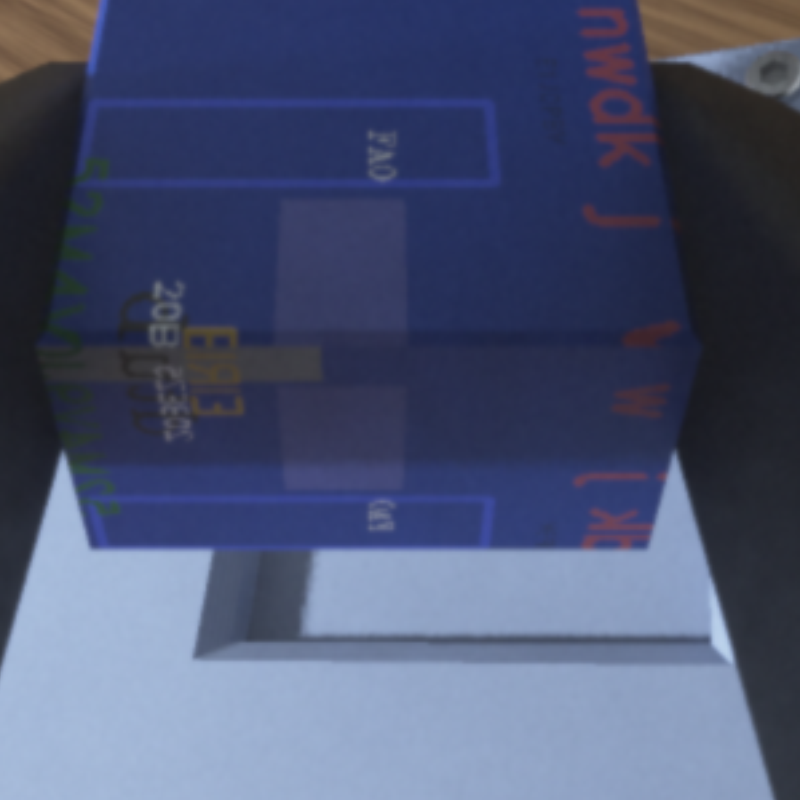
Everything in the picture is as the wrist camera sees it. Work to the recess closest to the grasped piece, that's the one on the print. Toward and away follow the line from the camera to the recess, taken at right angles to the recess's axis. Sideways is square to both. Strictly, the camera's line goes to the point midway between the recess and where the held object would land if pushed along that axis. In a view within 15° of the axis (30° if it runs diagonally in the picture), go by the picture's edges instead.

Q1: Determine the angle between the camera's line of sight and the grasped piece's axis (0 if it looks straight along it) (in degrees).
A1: 33.9°

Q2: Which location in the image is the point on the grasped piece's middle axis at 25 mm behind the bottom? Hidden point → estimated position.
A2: (369, 95)

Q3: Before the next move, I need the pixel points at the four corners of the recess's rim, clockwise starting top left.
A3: (295, 206), (698, 155), (704, 635), (218, 634)

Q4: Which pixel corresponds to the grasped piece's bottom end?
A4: (369, 317)

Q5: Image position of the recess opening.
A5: (466, 386)

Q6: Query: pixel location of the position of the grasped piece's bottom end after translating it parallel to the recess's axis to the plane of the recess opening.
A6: (455, 412)

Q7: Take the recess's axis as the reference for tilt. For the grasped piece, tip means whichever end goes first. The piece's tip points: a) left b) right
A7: a

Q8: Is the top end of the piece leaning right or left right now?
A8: Right

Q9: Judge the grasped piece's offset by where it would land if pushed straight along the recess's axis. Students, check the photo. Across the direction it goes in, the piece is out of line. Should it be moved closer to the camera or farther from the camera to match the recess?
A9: Farther

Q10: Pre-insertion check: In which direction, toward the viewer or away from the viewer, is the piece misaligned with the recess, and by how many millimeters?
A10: Toward the viewer, 1.0 mm

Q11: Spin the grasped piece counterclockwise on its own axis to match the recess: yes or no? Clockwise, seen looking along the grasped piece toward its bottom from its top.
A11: no

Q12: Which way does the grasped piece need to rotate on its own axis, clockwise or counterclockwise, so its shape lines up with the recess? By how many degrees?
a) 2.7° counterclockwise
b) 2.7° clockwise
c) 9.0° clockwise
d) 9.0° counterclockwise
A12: c
